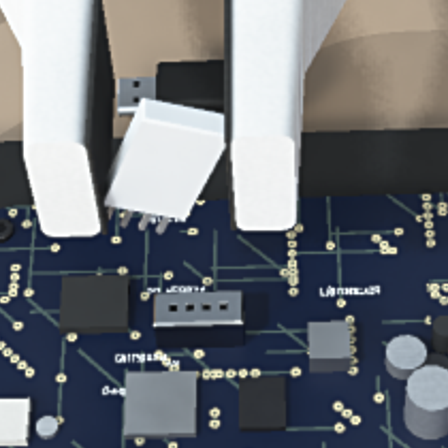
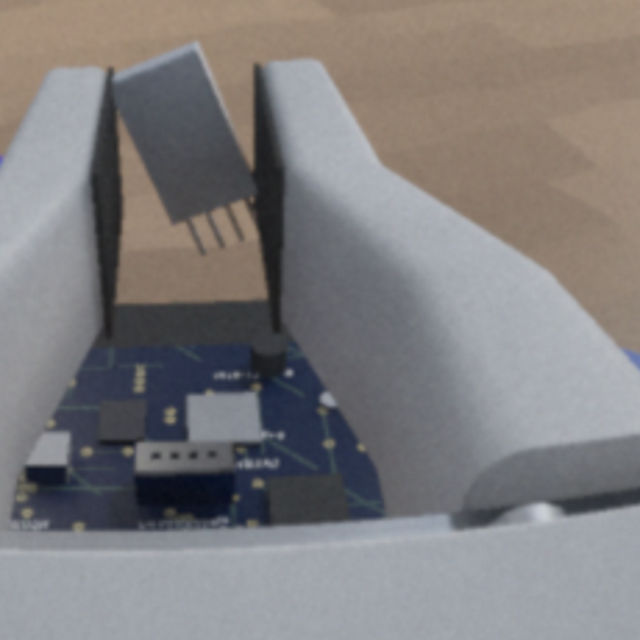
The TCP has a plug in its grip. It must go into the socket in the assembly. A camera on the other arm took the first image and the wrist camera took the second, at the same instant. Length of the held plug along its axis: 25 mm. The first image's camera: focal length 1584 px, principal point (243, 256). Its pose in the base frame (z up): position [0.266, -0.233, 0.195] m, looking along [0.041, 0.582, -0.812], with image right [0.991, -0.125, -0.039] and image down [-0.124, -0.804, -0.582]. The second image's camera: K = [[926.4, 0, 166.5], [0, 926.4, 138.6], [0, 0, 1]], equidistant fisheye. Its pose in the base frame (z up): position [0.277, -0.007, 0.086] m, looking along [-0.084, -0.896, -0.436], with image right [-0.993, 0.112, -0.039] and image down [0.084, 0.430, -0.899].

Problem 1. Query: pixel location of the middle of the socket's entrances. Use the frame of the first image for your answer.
(198, 306)

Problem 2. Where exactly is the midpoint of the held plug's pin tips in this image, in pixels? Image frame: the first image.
(132, 226)

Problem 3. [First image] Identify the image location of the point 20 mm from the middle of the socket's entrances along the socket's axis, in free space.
(189, 228)

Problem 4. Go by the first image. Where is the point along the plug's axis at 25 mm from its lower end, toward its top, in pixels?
(185, 118)

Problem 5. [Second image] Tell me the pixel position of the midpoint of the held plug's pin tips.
(232, 243)

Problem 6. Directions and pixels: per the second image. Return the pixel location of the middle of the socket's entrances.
(184, 455)

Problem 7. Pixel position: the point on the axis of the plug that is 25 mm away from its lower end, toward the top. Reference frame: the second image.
(153, 66)

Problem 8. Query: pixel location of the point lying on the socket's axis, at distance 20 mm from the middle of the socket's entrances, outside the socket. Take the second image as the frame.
(179, 342)

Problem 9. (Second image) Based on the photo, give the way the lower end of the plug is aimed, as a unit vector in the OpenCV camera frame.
[0.39, 0.85, 0.35]

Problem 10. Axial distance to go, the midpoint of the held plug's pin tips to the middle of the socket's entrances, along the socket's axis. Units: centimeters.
3.00 cm

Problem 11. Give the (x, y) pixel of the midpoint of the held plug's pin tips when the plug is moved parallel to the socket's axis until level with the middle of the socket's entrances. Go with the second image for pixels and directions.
(232, 420)

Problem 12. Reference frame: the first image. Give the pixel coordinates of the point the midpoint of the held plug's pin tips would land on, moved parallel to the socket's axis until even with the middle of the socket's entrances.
(151, 345)

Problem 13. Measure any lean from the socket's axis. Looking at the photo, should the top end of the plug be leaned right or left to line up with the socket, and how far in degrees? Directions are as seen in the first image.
Left, 20.1°

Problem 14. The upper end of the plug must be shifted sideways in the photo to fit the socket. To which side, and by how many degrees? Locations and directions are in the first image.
Left, 20.1°

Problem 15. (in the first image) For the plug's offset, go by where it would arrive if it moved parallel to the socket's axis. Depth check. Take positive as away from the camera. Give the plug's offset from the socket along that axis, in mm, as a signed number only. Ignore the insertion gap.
-5.8

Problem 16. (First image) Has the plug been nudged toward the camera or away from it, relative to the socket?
Toward it

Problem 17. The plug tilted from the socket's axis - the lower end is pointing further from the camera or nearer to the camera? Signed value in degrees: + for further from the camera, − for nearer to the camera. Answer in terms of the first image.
+6.2

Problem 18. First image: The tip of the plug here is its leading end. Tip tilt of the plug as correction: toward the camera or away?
As correction, the tip should be tilted 6.2° toward the camera.

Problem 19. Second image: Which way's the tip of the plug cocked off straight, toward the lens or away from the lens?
Toward
